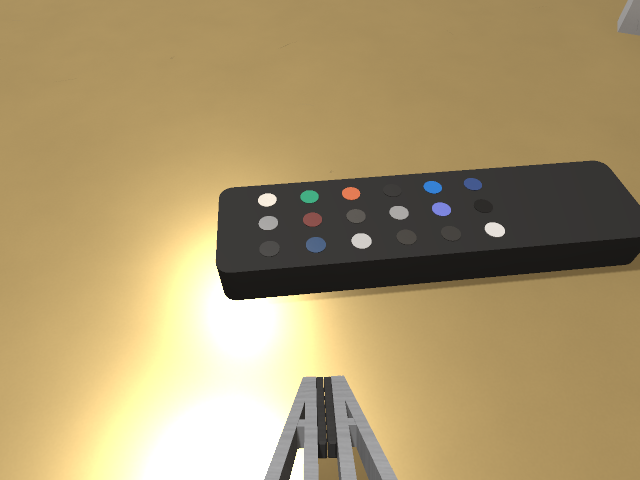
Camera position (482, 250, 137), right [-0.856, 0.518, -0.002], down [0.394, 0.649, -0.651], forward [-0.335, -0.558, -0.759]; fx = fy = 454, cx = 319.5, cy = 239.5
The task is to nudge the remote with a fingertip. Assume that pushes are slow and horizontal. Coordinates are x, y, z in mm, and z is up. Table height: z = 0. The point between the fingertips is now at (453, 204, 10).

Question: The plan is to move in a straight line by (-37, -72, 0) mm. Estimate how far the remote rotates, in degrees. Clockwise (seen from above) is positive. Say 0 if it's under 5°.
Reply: 27

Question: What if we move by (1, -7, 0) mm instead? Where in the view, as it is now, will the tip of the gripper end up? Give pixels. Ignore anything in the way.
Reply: (309, 364)
